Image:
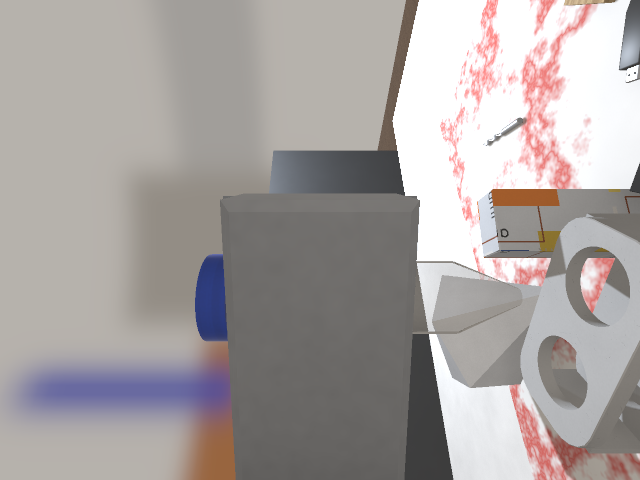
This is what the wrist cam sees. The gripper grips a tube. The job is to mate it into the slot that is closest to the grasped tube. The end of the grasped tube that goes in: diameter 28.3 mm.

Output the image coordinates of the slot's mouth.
(594, 286)
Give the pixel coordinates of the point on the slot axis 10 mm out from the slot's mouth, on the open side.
(568, 286)
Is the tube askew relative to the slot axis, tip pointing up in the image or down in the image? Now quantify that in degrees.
0.0°
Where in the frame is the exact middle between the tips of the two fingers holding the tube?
(319, 292)
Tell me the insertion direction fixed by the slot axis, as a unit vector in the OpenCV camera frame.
[1.00, 0.00, 0.00]
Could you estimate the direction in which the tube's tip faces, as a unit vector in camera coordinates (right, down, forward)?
[1.00, 0.00, 0.00]
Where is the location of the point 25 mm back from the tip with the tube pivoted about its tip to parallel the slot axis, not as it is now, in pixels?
(454, 296)
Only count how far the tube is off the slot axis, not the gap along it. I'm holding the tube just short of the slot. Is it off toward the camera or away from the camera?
It's off away from the camera.
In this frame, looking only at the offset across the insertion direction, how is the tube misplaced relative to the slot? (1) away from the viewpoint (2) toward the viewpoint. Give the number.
1
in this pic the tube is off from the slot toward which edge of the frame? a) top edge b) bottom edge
b
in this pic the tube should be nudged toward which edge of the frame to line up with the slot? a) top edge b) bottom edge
a
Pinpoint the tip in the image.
(517, 296)
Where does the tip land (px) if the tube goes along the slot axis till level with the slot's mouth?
(592, 296)
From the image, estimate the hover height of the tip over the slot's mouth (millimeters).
29.6
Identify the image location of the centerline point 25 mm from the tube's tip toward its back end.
(454, 296)
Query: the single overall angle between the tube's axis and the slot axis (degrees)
0.1
